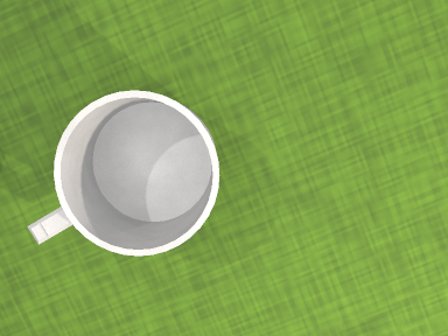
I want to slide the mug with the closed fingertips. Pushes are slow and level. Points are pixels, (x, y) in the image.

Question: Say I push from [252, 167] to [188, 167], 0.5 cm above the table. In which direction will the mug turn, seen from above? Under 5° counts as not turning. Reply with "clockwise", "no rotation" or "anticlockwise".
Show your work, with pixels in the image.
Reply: In the image, it goes mostly left.
The center of mass is at [139, 171]. Projected to the push's height, it's at [144, 167].
The push's line passes through the center of mass.
Pushing left, through the center of mass, slides it with almost no turn.
Answer: no rotation
